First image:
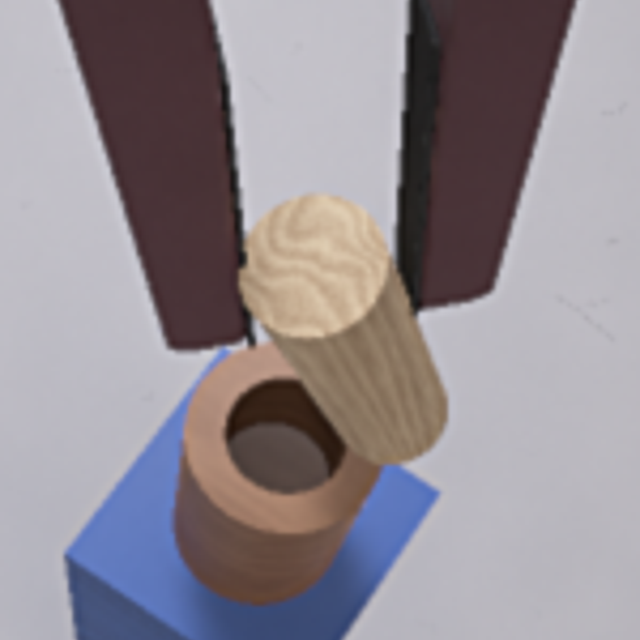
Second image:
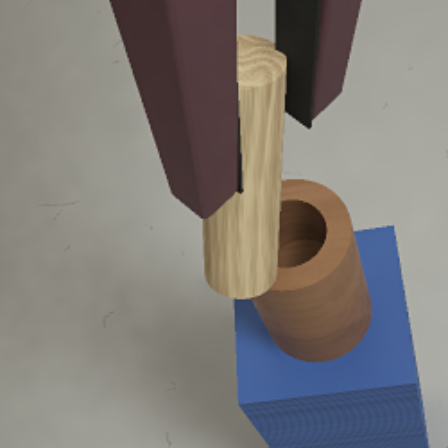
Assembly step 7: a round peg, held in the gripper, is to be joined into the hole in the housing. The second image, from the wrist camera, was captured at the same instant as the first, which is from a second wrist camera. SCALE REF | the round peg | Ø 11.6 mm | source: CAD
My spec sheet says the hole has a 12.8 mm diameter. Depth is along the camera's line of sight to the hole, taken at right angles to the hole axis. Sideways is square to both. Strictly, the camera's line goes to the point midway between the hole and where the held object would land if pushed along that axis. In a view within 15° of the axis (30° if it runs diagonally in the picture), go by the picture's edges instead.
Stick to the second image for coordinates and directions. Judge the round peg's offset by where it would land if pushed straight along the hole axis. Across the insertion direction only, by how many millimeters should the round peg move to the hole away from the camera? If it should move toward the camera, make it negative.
+4.8 mm

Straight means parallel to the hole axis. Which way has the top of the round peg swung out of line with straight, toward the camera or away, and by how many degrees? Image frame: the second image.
Away from the camera, 10°

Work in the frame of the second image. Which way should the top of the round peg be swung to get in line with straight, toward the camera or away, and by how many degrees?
Toward the camera, 10°

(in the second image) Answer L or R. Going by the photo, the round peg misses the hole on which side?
L

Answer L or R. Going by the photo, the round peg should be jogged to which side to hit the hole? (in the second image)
R

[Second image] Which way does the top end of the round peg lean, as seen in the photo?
Right

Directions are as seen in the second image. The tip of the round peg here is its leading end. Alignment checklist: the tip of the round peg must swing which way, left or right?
right

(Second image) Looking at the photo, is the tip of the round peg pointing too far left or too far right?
It's pointing too far left.
